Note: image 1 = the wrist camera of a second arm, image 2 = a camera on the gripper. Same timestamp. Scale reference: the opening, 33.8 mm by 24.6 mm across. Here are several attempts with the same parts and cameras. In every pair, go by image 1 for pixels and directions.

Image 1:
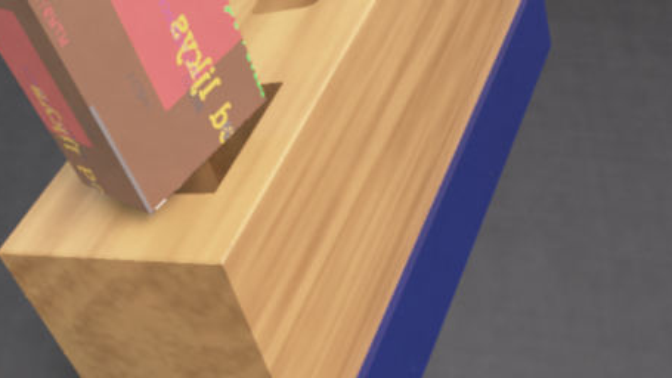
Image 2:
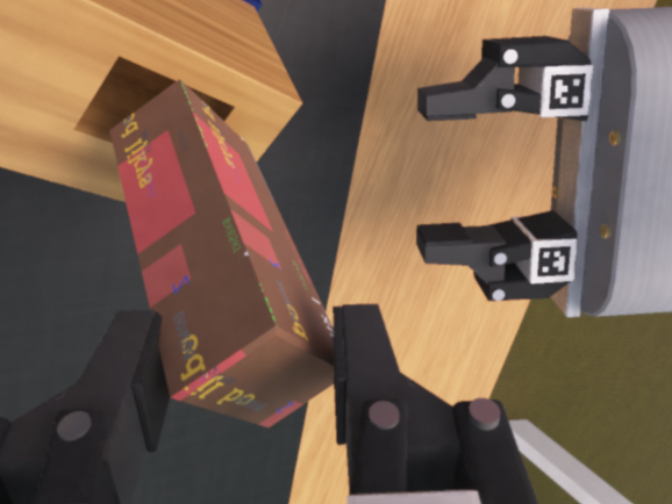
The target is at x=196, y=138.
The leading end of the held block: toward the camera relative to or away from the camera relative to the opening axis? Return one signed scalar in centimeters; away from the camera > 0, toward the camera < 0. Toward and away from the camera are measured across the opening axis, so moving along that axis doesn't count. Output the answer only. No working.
-0.55
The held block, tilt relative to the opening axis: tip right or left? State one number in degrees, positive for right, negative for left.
2.8

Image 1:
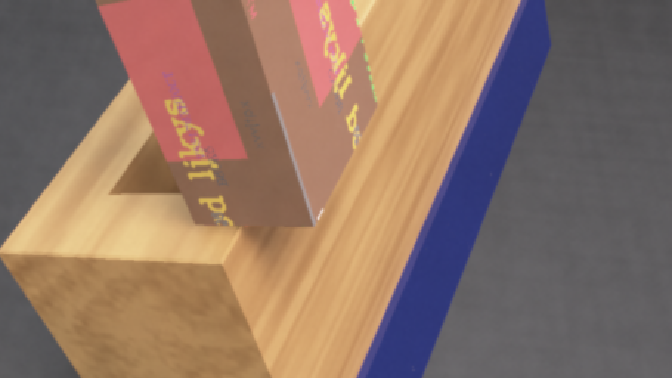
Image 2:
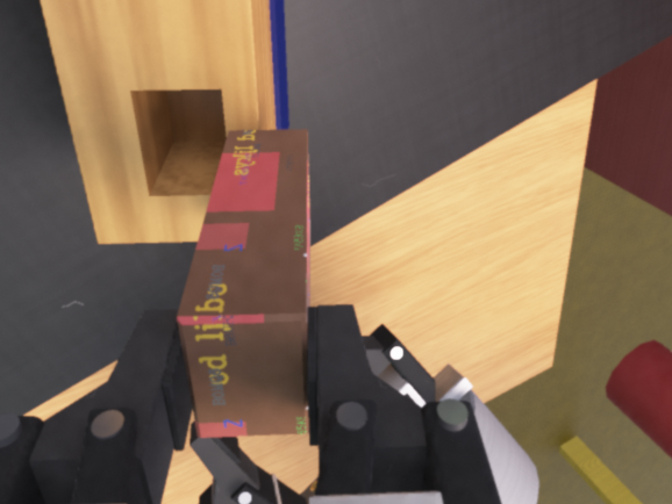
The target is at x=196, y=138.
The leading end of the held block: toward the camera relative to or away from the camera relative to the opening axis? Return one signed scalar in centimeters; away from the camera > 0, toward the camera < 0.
-2.29
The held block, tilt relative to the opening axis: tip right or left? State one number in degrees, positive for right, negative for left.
0.0

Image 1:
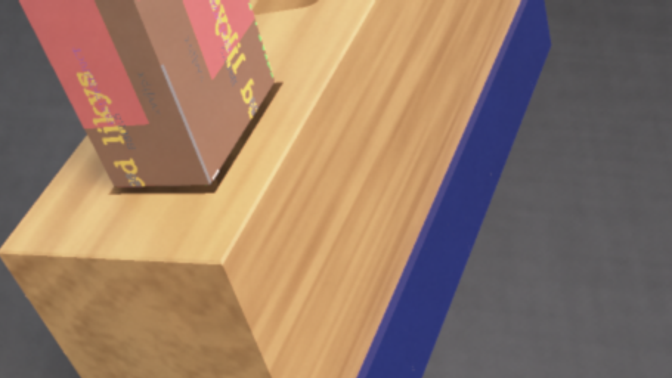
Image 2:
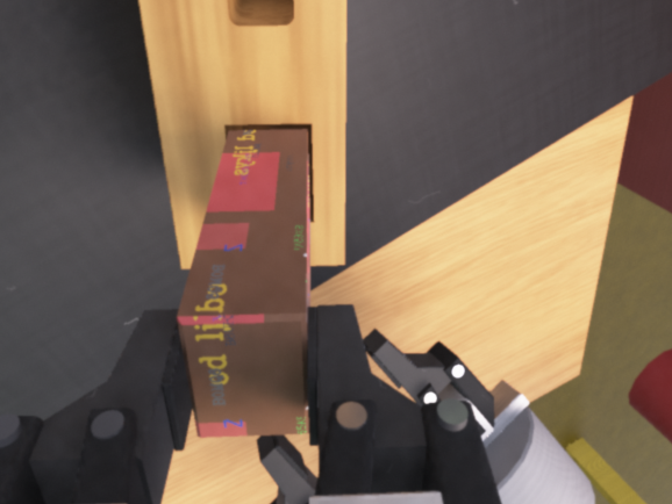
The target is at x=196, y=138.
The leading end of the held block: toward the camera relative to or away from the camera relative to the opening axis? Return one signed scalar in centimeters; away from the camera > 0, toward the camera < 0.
0.00
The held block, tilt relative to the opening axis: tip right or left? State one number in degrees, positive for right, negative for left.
0.0

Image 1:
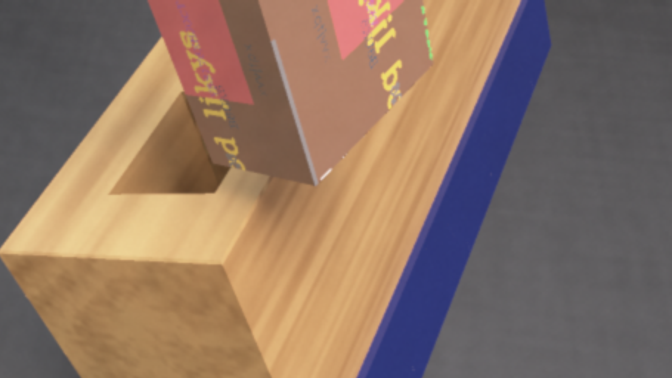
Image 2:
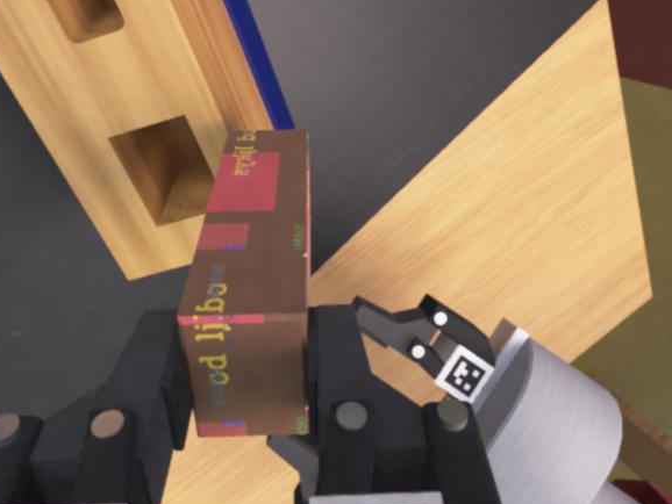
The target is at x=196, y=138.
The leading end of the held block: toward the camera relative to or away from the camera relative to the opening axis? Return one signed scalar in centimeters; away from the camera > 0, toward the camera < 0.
-2.28
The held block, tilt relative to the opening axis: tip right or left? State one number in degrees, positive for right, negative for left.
-0.1
